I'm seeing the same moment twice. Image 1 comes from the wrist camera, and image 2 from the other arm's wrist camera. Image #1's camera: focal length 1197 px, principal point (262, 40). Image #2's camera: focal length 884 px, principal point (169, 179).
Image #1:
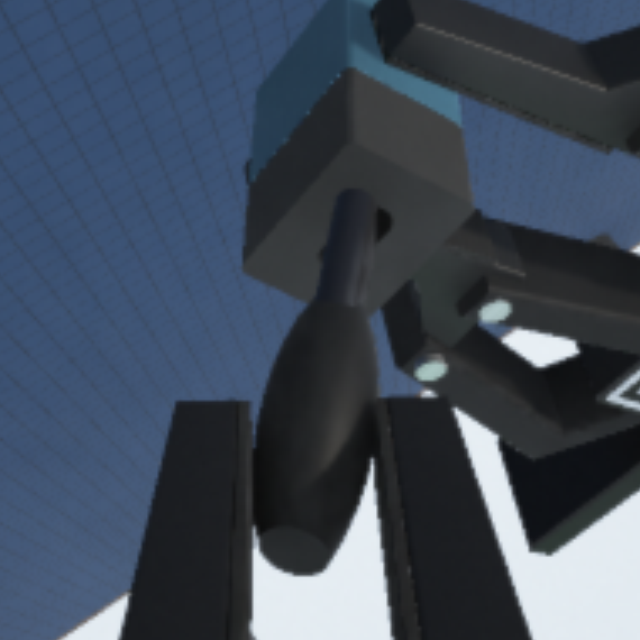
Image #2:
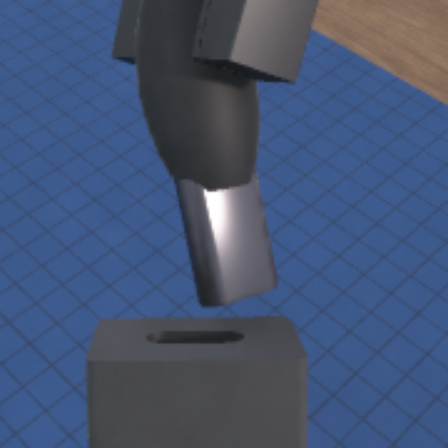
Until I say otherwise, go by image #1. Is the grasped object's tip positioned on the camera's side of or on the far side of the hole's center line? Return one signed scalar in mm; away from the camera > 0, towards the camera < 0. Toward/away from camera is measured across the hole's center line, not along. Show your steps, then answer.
Image #1: leading end at (356, 220), hole at (355, 239)
Image #2: leading end at (239, 296), hole at (195, 336)
Let g be the gap along the axis, d the offset away from image #1's camera, and s the offset to the right in image #1
s ≈ 0.2 mm
In image #1 it looks -2.0 mm out along the axis: 0.69 g + 0.72 d = -2.0
In image #2 it looks 4.5 mm out along the axis: 0.96 g - 0.16 d - 0.22 s = 4.5
Solving: g = 3.7 mm, d = -6.3 mm
Answer: -6.3

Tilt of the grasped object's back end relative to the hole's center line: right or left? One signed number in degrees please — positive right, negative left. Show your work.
Leading end at (356, 220)
30 mm back along its center line: (306, 486)
If it were straight, that would be at (363, 468)
The difference has a component of 58.0 px left
At about 11.9 px/mm, that's 58.0 / 11.9 = 4.9 mm
Its back end leans asin(4.9 / 30) = 9° that way, so its leading end points right
Answer: -9

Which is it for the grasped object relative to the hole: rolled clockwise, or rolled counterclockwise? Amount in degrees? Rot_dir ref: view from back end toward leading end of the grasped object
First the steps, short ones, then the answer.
Across its leading end, its midline runs from (336, 218) to (375, 222)
Matched to the hole, that would run from (339, 211) to (372, 229)
So it's rolled about 33° counterclockwise
Answer: Counterclockwise, 33 deg

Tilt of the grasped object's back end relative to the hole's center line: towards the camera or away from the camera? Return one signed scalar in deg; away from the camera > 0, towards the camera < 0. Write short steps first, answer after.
If it were straight, the grasped object would be seen about 43° from end-on
It's seen about 50° from end-on
Its back end leans 50 - 43 = 7° away from the camera, so its leading end points towards the camera
Answer: +7
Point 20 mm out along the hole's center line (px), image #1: (359, 386)
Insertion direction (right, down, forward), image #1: [0.04, -0.56, 0.83]
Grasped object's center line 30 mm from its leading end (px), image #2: (188, 35)
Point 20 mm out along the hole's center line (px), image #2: (192, 155)
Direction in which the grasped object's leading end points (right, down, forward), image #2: [0.20, 0.98, 0.03]
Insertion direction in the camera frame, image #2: [0.02, 0.99, 0.10]
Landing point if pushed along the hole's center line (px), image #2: (240, 327)
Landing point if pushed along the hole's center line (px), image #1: (355, 197)
